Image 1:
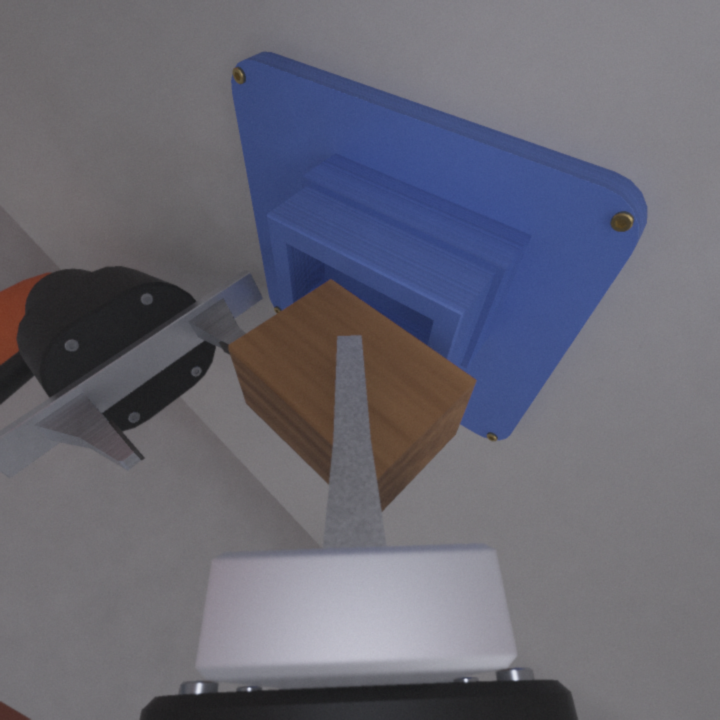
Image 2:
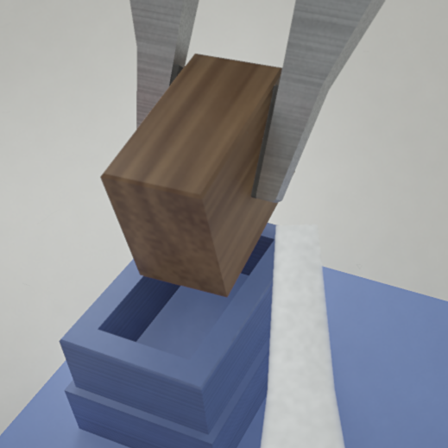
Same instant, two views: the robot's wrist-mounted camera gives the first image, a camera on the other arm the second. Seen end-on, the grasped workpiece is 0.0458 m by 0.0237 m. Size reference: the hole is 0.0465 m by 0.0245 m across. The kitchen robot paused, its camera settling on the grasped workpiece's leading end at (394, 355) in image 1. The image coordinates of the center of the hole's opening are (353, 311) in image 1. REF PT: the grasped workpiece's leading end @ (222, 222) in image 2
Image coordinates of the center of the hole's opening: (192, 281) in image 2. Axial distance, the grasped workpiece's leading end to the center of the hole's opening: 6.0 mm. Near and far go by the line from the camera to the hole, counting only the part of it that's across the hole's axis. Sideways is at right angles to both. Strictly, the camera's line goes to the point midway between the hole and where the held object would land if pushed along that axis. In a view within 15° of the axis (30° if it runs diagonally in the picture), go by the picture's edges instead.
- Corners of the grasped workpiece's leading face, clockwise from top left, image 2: (218, 159), (292, 174), (226, 296), (143, 275)
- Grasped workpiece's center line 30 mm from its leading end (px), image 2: (200, 128)
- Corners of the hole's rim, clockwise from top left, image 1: (285, 243), (433, 320), (419, 377), (293, 305)
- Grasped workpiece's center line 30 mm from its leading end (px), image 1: (307, 426)
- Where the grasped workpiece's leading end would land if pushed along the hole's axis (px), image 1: (406, 340)
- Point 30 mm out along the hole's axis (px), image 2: (177, 180)
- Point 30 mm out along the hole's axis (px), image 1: (282, 384)
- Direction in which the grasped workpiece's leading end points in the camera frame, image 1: [0.70, -0.55, 0.46]
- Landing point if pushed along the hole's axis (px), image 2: (223, 240)

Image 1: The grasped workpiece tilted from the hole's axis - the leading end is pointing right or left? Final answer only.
Right

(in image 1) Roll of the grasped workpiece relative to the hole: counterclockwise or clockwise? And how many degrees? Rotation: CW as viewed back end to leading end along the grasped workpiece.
Counterclockwise, 2°

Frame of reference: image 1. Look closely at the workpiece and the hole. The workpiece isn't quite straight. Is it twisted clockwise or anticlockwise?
anticlockwise
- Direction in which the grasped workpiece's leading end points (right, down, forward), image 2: [0.05, 0.58, 0.81]

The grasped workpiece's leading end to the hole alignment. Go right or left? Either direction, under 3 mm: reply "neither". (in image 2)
Left

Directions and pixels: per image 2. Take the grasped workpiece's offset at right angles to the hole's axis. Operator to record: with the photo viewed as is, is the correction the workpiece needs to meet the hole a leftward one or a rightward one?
Leftward
